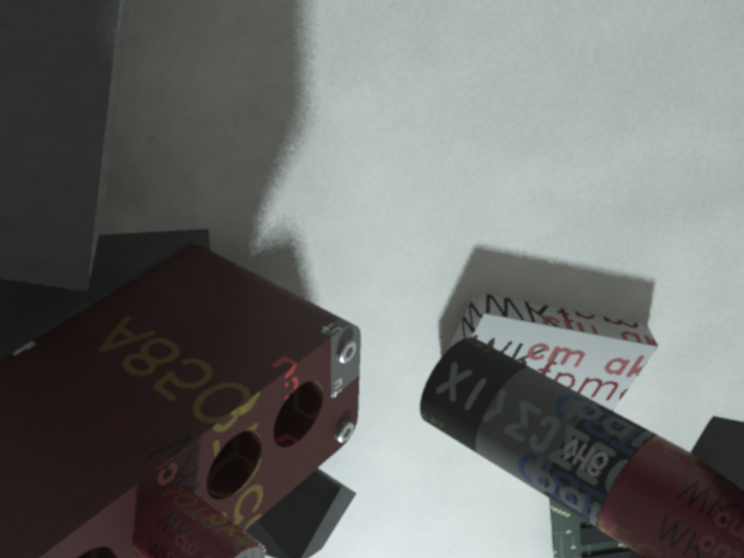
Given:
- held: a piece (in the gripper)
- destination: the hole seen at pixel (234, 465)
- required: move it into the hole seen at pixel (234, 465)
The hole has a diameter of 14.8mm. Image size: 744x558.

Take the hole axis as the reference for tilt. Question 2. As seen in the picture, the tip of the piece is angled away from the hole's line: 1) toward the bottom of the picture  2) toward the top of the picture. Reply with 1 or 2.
2
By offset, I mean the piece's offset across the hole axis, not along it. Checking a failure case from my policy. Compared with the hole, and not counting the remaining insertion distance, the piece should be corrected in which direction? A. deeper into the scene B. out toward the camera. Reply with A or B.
A
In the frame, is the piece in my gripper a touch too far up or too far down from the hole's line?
up
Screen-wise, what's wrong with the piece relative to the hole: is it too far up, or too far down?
It's too far up on the screen.
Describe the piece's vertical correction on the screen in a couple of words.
Move it down
